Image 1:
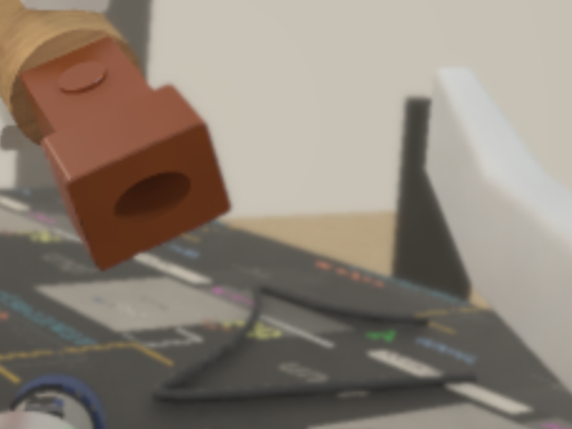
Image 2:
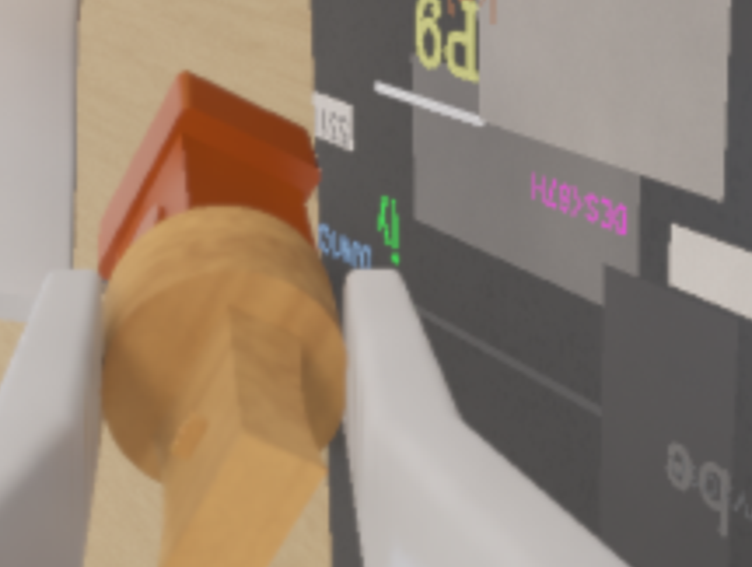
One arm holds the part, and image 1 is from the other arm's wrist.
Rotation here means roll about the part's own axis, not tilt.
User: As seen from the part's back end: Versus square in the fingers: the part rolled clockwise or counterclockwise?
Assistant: Clockwise
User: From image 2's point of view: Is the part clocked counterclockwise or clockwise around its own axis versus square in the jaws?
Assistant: Clockwise
